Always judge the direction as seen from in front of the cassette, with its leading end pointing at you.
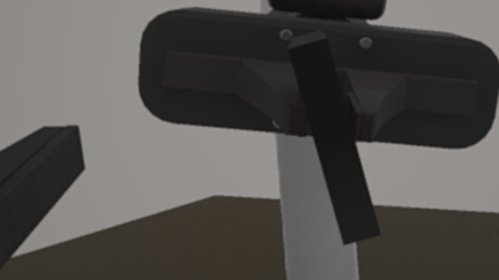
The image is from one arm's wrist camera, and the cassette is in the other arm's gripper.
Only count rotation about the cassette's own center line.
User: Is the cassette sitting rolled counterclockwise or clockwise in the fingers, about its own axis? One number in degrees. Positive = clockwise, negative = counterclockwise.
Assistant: -21.2
